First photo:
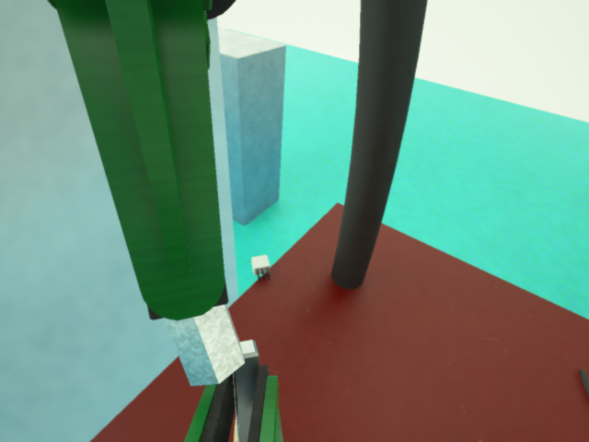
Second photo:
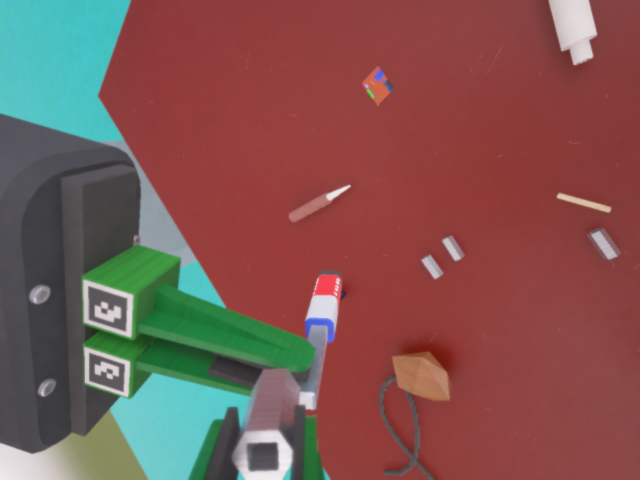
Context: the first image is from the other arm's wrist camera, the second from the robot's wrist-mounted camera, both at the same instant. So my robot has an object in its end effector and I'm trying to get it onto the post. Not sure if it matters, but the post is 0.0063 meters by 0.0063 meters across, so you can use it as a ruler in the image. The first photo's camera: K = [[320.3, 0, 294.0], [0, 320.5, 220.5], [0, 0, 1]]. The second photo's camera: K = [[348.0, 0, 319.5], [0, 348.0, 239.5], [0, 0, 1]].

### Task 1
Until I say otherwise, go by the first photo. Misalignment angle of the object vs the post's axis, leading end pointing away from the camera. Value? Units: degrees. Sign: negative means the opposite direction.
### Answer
-8

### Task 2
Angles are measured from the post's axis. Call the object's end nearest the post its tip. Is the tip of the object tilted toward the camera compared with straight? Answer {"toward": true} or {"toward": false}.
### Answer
{"toward": true}
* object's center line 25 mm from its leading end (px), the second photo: [264, 451]
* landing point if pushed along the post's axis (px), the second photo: [278, 383]
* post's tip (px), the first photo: [244, 347]
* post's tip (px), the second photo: [304, 402]

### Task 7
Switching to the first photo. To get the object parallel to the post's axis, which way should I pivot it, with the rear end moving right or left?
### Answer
right

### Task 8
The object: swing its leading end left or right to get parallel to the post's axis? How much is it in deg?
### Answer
left, 14°
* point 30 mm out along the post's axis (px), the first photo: [237, 234]
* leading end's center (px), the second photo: [276, 388]

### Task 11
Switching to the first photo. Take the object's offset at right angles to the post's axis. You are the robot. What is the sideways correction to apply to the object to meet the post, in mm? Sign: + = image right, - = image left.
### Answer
+6.3 mm
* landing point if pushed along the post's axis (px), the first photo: [218, 373]
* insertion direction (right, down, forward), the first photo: [0.01, 0.96, 0.27]
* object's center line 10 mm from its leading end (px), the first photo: [203, 327]

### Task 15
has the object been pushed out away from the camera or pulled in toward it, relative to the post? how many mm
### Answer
pulled in toward the camera, 7.8 mm

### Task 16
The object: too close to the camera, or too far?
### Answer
Too close
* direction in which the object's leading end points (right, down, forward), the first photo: [0.28, 0.94, 0.19]
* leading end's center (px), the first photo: [218, 366]

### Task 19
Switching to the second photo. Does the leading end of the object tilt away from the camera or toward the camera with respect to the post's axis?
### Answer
away

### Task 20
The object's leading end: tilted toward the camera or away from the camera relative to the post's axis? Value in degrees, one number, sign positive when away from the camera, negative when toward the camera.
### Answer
15

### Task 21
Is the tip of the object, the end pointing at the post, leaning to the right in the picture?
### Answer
No
